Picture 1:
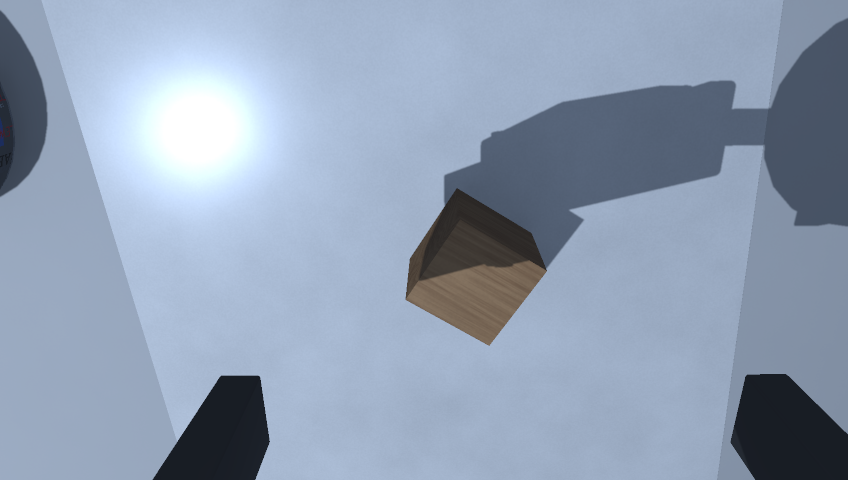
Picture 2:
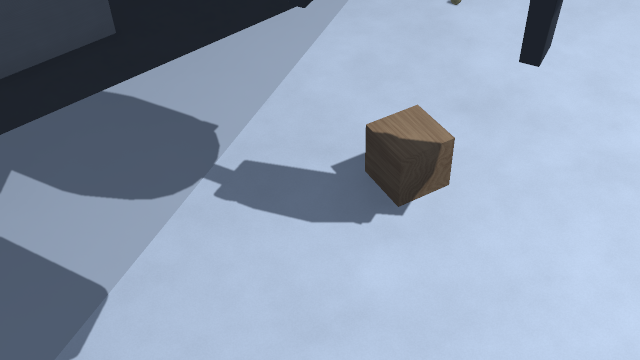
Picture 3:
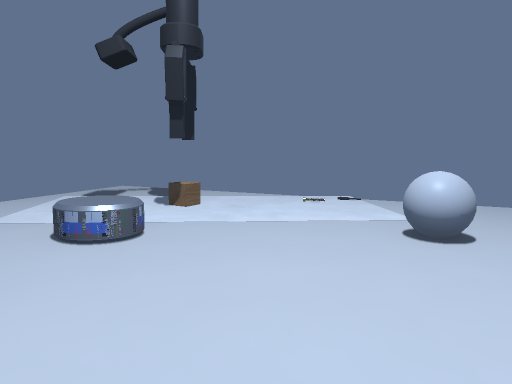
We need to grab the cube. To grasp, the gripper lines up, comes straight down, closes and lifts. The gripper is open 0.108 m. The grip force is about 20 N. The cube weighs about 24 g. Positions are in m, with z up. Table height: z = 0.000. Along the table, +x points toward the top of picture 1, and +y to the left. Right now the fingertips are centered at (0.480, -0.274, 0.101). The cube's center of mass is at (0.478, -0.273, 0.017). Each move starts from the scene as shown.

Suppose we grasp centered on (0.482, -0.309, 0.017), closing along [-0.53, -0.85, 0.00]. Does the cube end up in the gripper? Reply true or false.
false

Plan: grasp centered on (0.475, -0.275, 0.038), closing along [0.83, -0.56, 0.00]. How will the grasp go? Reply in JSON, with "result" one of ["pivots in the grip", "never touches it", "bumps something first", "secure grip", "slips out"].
{"result": "never touches it"}

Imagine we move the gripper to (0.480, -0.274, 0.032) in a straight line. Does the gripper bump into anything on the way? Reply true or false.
false

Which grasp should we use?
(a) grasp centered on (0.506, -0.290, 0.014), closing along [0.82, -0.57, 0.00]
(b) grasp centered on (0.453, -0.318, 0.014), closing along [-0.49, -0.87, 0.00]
(a)

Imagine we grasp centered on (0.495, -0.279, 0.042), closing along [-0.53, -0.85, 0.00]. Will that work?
No.

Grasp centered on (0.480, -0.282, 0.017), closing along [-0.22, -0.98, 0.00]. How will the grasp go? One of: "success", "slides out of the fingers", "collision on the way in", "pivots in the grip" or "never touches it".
success

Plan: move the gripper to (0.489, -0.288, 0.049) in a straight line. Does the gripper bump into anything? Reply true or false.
false

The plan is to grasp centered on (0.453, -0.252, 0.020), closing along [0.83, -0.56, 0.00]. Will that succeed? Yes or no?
Yes

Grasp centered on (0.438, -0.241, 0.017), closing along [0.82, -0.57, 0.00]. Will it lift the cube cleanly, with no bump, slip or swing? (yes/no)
no

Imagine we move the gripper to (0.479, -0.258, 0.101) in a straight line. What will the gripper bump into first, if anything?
Nothing
